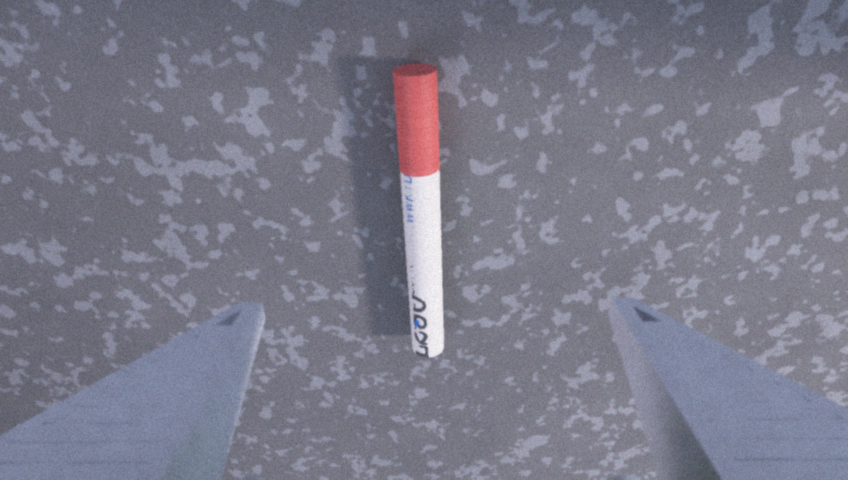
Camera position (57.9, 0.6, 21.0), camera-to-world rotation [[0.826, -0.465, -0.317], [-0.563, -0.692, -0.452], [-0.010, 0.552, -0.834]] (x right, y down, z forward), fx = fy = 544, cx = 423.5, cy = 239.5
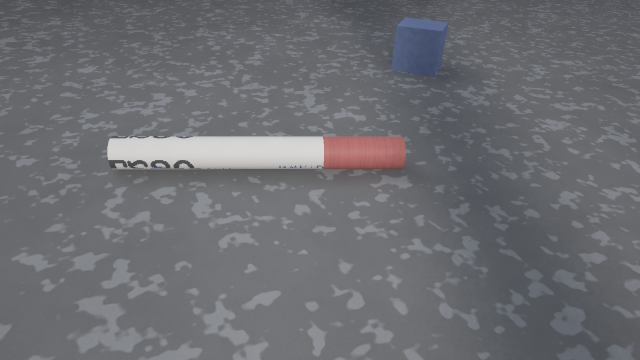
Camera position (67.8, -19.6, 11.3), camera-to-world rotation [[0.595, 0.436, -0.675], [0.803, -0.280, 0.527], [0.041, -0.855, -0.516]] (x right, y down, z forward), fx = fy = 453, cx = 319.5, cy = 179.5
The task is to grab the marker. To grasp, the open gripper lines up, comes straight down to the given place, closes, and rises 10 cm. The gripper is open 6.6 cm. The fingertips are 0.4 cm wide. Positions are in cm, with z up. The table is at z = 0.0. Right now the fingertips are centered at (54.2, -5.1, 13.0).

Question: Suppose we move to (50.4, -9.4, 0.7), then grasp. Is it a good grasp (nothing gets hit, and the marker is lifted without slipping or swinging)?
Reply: Yes.

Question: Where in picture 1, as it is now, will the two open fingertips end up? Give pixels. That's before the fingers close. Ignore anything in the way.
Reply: (338, 224) and (489, 222)

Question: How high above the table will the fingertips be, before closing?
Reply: 0.7 cm
